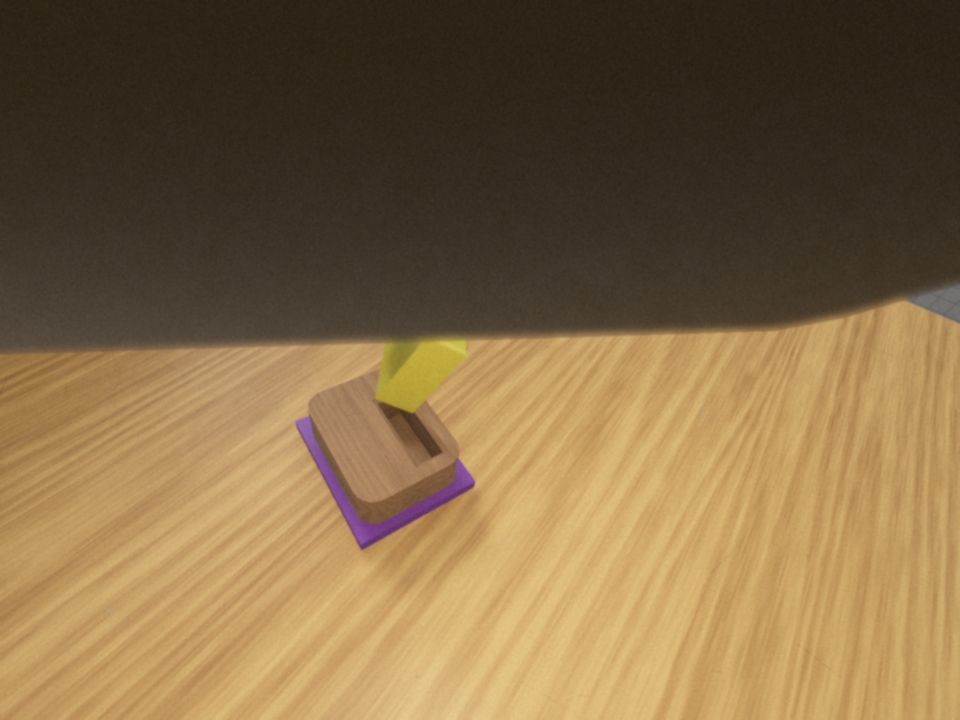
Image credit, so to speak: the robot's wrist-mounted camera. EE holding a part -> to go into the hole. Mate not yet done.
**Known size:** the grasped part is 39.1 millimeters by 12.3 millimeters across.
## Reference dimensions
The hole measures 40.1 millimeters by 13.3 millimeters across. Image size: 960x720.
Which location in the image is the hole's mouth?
[409, 424]
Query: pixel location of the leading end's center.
[399, 359]
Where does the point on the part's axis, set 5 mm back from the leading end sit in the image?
[406, 350]
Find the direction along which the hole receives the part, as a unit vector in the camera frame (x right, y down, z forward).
[-0.12, 0.69, 0.72]
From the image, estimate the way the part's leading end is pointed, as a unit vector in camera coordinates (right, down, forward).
[-0.56, 0.57, 0.60]
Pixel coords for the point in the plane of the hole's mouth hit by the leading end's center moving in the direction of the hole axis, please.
[398, 480]
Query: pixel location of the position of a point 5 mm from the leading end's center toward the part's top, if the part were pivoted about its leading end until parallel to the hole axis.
[399, 348]
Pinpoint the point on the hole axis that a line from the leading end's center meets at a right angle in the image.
[413, 300]
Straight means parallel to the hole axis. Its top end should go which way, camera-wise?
Away from the camera.
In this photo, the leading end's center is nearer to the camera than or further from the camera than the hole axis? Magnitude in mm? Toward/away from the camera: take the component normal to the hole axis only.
nearer, 30 mm
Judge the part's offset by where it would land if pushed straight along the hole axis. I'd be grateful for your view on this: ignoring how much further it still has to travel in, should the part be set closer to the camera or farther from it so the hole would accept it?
farther
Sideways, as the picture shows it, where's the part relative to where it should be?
Too far left
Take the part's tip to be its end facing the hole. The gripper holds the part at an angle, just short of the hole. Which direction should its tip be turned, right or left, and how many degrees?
Right, 27.2 degrees
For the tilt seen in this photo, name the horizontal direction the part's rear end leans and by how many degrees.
Right, 27.2°
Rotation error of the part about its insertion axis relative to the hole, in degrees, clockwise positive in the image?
+34.1
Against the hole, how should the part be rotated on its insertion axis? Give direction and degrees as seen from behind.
Anticlockwise 34.1°
